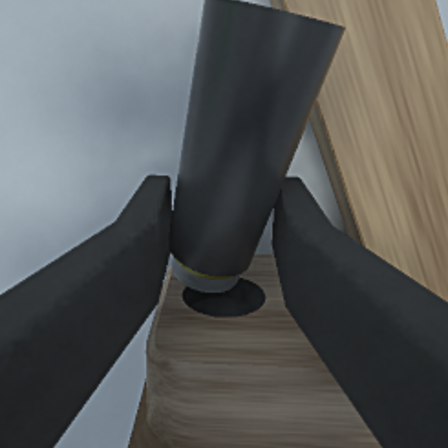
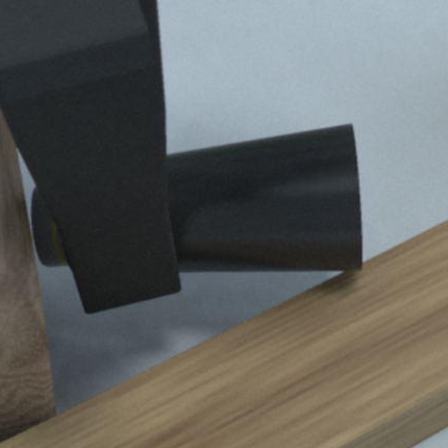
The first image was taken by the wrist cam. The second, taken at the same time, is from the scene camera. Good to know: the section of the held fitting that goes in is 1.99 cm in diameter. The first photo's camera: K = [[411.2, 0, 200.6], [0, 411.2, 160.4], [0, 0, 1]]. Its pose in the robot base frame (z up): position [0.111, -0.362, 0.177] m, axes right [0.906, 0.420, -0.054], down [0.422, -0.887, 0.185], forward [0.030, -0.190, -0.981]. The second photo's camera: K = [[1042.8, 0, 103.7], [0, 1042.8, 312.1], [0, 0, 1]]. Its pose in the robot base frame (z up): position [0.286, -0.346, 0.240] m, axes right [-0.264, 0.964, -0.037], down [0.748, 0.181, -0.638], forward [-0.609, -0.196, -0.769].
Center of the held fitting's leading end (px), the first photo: [203, 270]
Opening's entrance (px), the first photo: [223, 294]
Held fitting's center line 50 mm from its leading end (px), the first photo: [250, 100]
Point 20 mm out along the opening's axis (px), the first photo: [224, 223]
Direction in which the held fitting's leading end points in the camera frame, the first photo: [-0.22, 0.91, 0.34]
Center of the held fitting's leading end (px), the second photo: [41, 224]
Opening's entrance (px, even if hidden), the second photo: [26, 224]
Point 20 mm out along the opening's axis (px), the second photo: [115, 211]
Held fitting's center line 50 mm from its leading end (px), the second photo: [260, 205]
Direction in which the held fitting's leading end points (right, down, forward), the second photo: [-0.98, 0.07, 0.19]
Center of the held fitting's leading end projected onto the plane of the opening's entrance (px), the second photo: [26, 227]
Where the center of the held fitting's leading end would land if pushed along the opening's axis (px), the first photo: [203, 282]
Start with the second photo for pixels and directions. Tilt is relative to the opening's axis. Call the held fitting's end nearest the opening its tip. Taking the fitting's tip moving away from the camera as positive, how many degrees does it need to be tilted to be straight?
-16°
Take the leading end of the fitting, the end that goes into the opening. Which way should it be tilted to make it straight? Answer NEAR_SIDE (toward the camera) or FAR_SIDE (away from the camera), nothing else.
NEAR_SIDE
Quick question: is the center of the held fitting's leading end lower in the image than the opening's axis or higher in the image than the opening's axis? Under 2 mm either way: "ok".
ok
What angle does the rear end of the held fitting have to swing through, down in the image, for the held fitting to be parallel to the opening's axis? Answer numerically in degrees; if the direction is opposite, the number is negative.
-3
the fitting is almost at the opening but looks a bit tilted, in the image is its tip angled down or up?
its tip is angled up.
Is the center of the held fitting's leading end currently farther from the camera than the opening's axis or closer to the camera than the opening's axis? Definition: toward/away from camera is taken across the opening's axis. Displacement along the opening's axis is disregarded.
Farther
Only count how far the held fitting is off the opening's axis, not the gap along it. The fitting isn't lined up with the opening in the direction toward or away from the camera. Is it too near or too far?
Too far
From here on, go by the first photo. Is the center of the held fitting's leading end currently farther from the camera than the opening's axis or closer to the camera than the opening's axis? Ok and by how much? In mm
Farther, 6.6 mm
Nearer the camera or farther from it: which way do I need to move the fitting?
Nearer the camera.
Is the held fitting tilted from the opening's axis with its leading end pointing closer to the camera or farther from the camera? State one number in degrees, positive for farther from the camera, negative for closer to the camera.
9
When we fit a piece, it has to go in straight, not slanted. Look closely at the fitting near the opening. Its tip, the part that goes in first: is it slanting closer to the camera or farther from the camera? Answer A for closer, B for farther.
B
